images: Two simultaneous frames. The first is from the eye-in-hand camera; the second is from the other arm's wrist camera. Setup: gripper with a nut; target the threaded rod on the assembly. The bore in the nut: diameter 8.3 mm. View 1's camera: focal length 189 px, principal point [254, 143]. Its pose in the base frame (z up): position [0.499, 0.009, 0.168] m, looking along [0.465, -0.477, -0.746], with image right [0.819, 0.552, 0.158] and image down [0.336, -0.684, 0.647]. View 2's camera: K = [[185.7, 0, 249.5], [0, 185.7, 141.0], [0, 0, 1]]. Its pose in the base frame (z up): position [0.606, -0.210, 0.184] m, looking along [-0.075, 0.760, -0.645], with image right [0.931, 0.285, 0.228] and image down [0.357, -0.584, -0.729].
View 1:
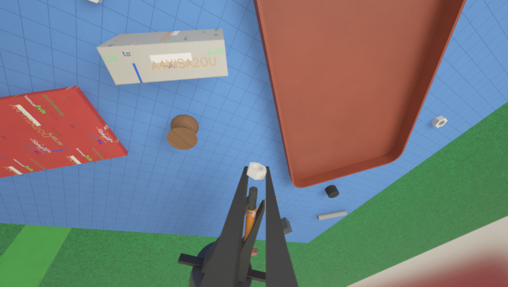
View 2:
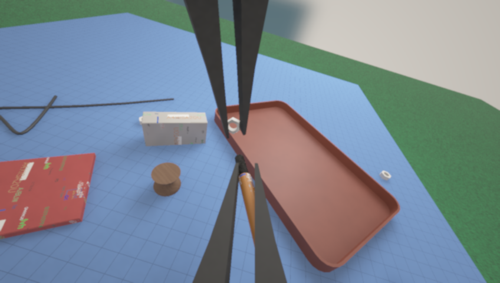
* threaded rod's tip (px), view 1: [253, 189]
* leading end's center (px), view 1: [254, 174]
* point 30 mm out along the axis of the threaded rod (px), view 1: [256, 161]
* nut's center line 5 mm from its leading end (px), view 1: [257, 169]
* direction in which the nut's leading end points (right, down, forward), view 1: [-0.32, 0.88, 0.34]
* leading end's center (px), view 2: [232, 127]
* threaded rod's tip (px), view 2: [239, 157]
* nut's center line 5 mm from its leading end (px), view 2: [233, 125]
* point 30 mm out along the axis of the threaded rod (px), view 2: [233, 139]
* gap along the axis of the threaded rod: 28.5 mm
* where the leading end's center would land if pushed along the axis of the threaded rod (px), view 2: [237, 144]
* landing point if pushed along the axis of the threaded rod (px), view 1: [252, 201]
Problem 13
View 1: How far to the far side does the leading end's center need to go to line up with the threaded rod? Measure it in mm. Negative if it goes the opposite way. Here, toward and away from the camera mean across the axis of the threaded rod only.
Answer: 14.5
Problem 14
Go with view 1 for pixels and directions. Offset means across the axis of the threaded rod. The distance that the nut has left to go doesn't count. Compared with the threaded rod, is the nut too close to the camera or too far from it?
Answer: Too close
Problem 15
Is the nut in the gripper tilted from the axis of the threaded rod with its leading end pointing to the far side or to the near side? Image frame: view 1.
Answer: near side
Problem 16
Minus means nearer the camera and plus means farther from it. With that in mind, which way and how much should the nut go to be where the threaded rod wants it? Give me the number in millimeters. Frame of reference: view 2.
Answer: +14.4 mm
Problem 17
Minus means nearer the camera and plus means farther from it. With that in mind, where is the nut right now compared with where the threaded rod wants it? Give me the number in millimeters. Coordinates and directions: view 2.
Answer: -14.4 mm
